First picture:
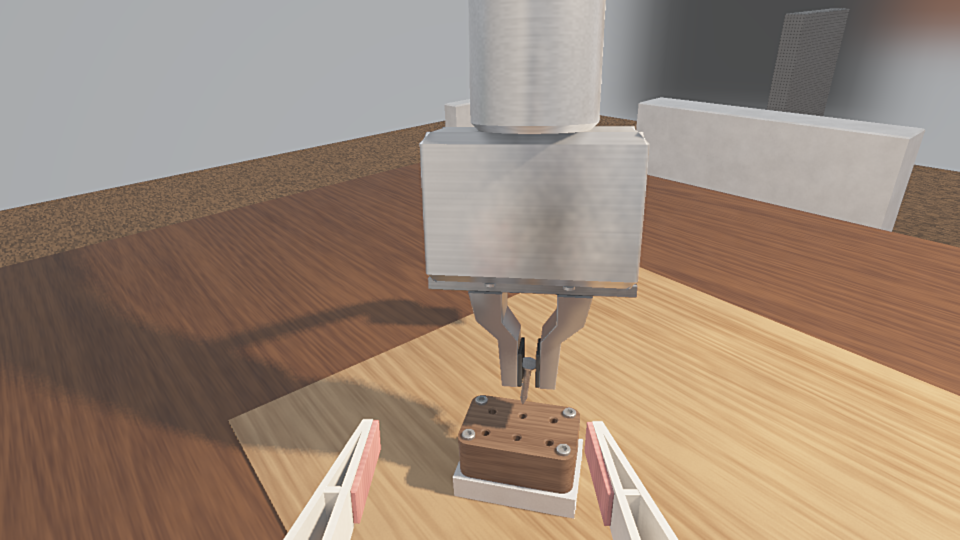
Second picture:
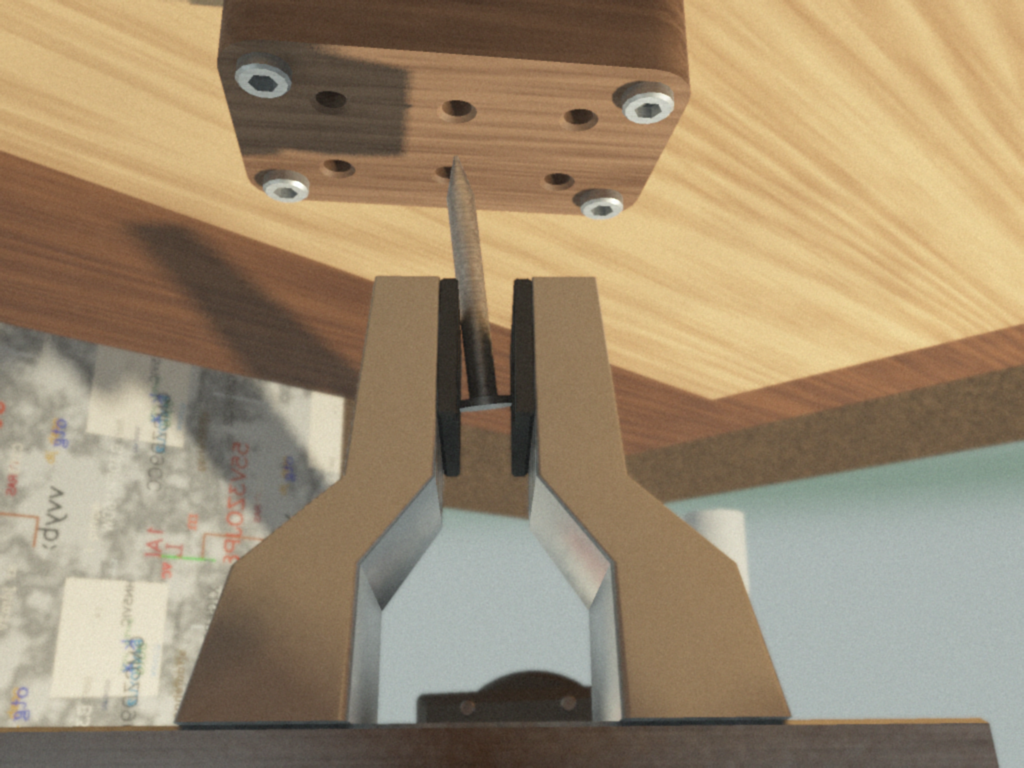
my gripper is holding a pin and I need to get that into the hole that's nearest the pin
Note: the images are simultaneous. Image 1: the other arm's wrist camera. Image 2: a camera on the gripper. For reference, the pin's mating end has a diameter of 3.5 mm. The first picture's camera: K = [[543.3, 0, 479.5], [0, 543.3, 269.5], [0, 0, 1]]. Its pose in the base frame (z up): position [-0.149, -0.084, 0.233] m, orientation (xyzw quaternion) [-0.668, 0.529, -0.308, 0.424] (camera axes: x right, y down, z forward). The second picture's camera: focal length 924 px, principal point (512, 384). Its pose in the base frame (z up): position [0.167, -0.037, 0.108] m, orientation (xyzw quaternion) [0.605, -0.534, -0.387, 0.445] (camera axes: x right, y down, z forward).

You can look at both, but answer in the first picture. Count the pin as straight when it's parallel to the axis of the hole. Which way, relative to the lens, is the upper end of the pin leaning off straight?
Toward the lens

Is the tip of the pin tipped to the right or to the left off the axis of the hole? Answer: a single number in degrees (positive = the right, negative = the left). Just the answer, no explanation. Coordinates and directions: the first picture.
-6

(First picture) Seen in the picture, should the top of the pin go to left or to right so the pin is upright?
left

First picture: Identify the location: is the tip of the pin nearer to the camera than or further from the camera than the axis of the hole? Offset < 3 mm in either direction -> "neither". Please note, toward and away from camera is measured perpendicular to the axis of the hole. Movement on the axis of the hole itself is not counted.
neither

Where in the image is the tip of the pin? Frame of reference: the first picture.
(522, 404)

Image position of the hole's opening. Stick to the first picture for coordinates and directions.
(522, 415)

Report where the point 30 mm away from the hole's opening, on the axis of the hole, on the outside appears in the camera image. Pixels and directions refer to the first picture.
(522, 368)

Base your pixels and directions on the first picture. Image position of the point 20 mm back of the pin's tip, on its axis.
(526, 378)

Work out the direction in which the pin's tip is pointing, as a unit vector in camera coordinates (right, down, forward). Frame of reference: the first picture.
[-0.05, 0.77, 0.63]

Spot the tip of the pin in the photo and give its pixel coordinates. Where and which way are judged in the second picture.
(455, 156)

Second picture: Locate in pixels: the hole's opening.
(456, 111)

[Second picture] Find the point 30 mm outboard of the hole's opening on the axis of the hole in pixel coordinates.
(454, 331)

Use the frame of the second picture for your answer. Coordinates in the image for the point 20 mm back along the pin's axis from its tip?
(473, 312)

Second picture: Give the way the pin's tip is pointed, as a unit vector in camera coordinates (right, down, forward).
[-0.12, -0.99, 0.10]

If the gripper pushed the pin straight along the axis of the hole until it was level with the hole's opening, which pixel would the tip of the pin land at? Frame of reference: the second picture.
(456, 108)

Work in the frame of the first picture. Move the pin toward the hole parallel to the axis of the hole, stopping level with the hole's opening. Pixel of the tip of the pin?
(522, 414)

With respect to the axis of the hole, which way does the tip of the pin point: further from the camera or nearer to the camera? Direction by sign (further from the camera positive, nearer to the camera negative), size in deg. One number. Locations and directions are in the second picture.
-11

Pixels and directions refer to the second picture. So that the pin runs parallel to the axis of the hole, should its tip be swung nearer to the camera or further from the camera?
further

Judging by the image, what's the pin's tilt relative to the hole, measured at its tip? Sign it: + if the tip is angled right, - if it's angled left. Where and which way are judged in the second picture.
-7°

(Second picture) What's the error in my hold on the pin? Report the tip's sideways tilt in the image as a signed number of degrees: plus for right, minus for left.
-7°
